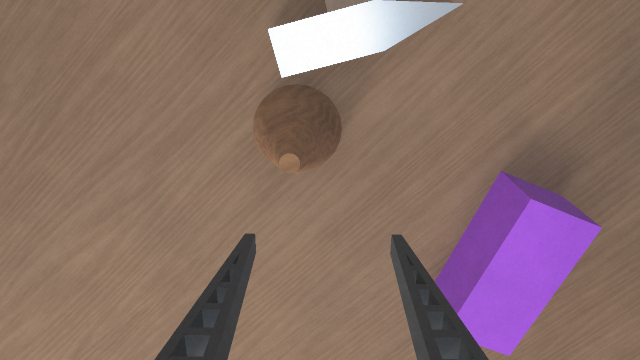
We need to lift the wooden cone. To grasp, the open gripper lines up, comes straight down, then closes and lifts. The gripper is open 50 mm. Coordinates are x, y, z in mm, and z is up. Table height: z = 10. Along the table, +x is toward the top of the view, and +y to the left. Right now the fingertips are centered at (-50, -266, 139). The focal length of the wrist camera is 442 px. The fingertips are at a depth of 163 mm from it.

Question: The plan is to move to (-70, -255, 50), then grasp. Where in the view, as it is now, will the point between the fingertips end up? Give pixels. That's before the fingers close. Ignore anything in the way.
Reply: (304, 197)

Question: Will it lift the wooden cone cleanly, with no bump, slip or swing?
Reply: No

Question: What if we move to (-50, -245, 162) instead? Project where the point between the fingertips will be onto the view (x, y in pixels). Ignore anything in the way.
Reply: (257, 278)

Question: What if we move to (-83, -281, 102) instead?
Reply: (354, 264)

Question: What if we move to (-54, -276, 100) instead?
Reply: (345, 208)

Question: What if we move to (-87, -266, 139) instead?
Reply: (322, 325)

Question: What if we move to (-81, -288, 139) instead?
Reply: (378, 312)

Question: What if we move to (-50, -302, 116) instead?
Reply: (408, 216)

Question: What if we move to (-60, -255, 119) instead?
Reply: (298, 238)
